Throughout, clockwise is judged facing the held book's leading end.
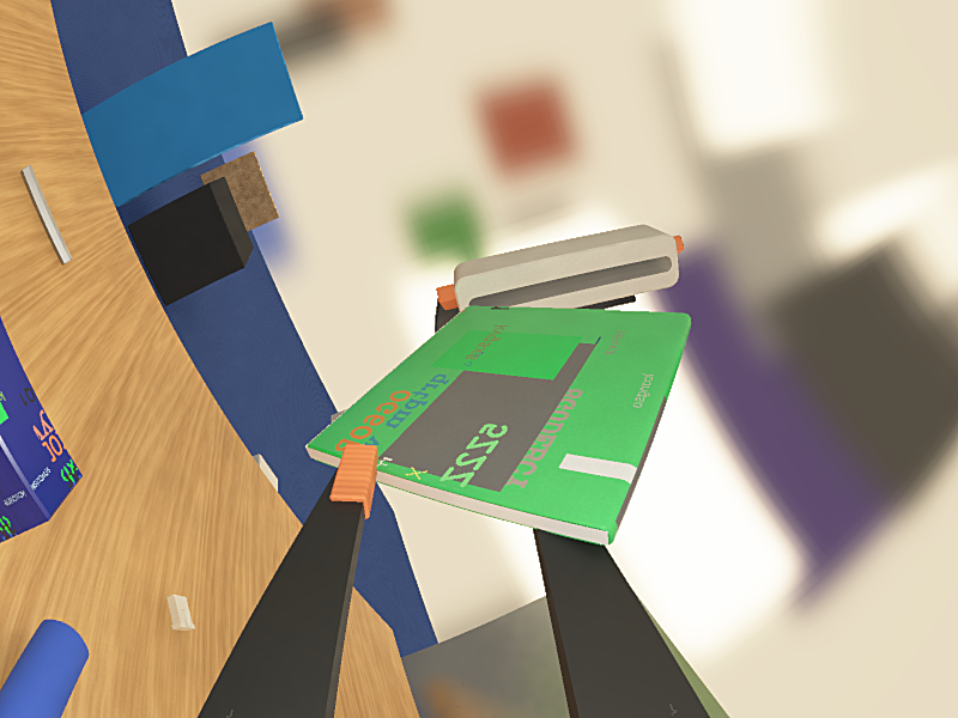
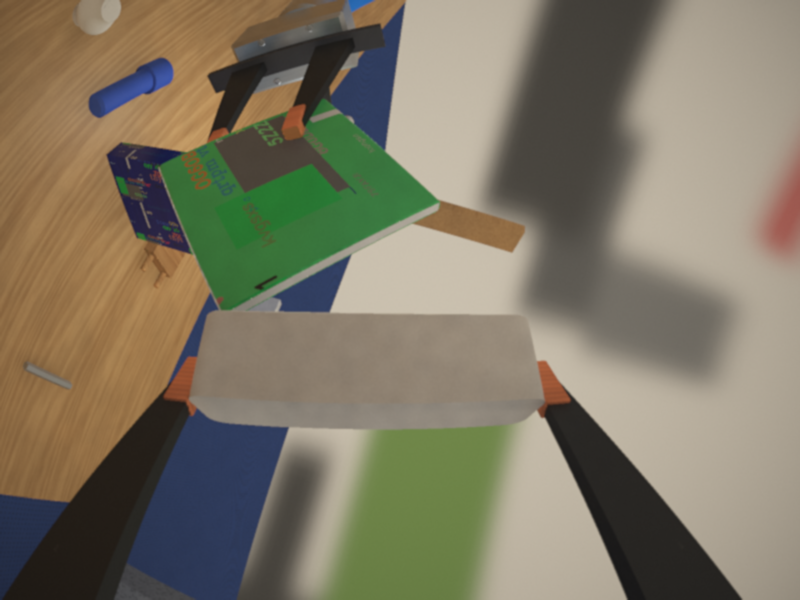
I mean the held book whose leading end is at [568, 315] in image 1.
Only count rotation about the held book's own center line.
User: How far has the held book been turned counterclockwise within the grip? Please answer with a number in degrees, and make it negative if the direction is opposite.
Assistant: -17.8
